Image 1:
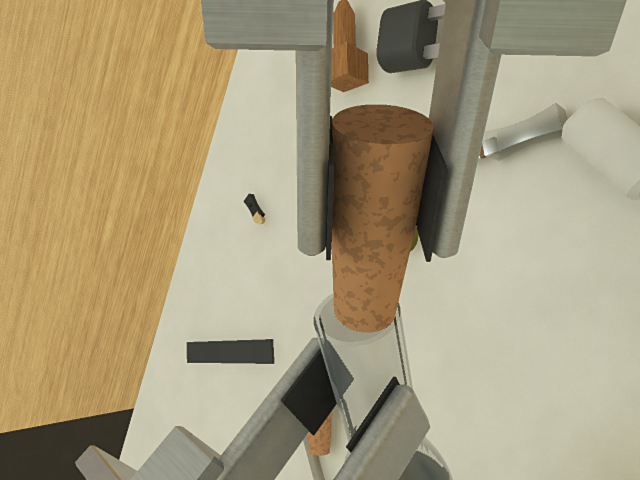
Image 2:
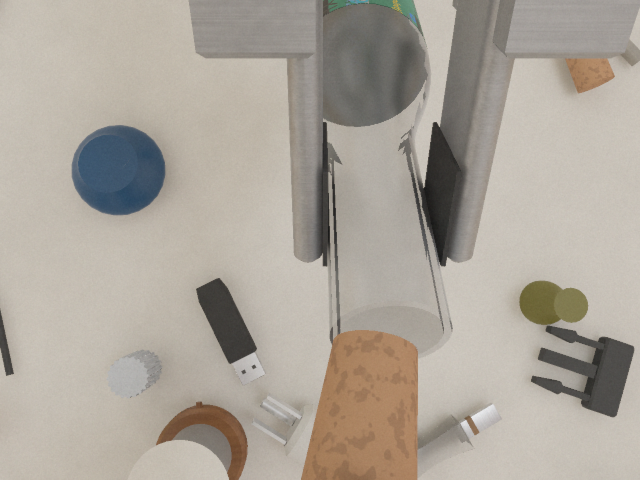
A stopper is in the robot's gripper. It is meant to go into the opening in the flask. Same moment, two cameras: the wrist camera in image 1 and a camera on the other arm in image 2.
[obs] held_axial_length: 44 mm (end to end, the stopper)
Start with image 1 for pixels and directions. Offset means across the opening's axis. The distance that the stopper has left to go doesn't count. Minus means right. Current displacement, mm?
-2.0 mm

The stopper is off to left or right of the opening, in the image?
Right

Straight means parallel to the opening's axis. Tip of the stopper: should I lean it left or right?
Right.

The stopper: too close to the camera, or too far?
Too close

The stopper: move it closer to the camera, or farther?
Farther

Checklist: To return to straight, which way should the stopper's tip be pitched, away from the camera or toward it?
The tip should be pitched 2° toward the camera.

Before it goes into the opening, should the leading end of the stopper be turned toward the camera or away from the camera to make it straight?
toward

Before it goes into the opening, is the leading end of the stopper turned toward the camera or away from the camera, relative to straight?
away
